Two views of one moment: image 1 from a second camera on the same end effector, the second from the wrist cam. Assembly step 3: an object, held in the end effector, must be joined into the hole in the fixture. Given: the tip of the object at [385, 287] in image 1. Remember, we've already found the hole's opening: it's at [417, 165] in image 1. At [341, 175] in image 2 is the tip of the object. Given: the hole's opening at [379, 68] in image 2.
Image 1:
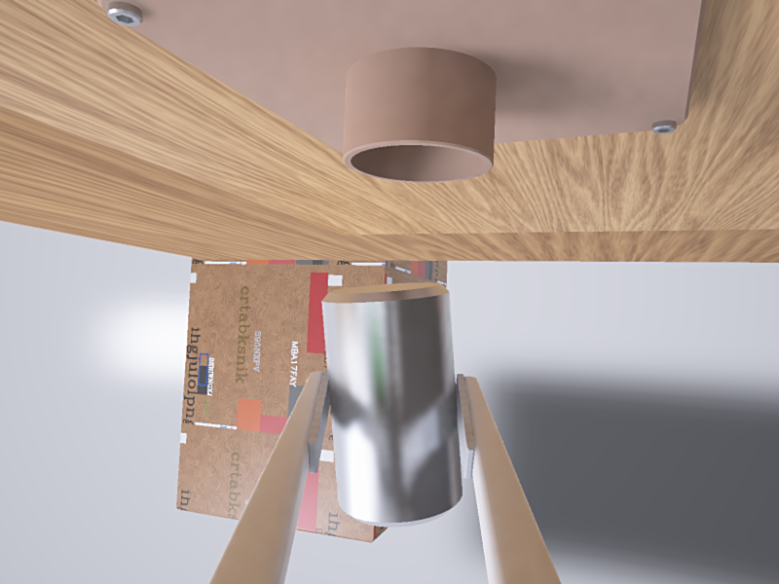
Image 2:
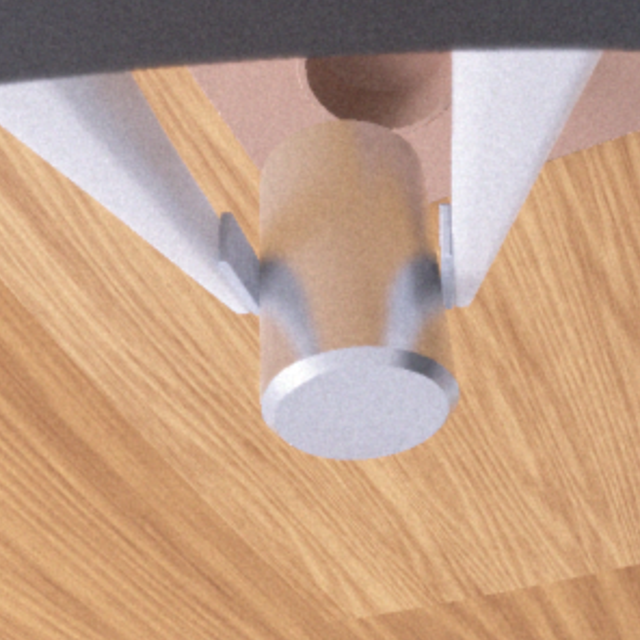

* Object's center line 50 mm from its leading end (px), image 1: [400, 493]
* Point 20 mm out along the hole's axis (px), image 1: [414, 252]
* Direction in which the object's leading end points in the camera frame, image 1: [-0.07, -0.99, -0.07]
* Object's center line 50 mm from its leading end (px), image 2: [360, 404]
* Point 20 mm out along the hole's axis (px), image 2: [375, 121]
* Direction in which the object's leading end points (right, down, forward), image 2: [-0.13, -0.81, 0.58]
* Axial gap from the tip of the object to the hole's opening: 27.7 mm
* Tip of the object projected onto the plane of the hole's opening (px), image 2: [351, 97]
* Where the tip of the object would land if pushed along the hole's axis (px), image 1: [390, 171]
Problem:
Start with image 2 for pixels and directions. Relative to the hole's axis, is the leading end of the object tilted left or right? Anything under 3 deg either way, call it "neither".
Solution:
Left
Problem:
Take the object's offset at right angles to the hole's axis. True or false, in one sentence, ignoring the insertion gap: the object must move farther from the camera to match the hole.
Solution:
False, it must not move farther from the camera.
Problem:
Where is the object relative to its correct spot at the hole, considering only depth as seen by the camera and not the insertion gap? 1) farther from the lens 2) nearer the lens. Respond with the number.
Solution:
1
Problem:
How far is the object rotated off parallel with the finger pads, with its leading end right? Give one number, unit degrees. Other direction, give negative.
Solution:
-6
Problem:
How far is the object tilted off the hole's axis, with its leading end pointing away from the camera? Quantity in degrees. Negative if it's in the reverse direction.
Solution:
-6
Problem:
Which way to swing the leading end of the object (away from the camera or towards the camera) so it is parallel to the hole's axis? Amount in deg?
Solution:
Away, 6 deg
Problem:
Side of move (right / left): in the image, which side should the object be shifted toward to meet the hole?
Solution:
Right
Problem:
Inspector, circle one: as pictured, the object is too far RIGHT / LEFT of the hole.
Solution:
Left
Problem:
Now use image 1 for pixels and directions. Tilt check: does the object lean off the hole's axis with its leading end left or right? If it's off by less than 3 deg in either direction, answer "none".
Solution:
Left
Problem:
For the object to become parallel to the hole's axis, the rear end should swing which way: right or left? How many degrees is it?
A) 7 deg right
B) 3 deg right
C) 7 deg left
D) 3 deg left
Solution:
C
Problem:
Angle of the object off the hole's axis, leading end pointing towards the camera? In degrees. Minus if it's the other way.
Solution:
8
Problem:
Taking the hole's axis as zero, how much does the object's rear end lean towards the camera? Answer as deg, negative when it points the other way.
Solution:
-8
